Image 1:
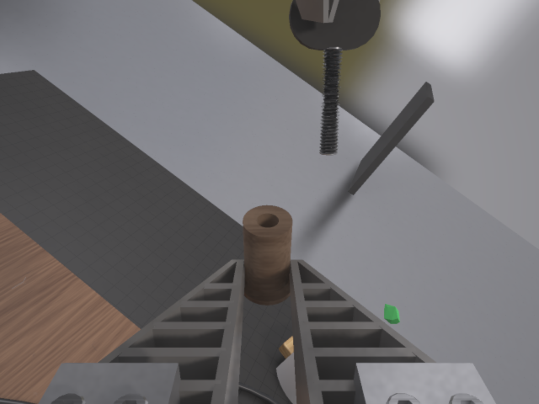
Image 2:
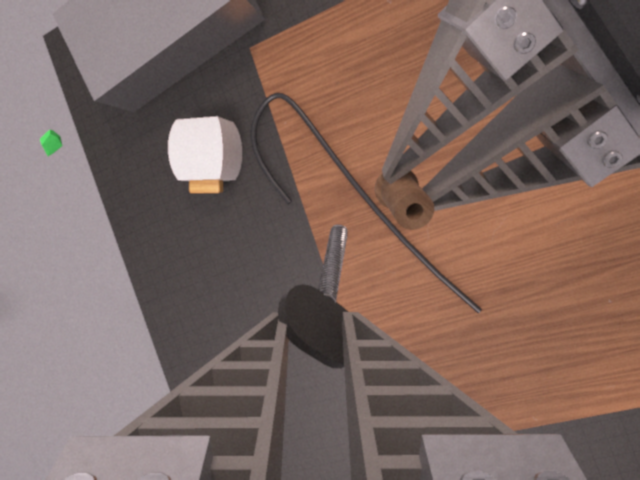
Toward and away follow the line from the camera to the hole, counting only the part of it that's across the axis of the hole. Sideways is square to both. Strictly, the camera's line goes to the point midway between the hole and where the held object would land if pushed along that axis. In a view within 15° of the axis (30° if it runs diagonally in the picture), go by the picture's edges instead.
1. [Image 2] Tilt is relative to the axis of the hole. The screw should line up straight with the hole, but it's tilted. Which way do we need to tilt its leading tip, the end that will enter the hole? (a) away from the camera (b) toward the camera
a

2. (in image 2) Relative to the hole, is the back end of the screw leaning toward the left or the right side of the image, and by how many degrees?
Toward the left side, 20 degrees

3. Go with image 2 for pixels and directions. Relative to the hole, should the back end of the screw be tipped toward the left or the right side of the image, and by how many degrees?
Toward the right side, 20 degrees

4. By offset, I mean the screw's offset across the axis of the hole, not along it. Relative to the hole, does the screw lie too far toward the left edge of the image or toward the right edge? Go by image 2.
It lies too far toward the left edge.

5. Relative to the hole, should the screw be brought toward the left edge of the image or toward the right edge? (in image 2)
It should be brought toward the right edge.

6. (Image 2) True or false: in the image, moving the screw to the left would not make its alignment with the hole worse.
False
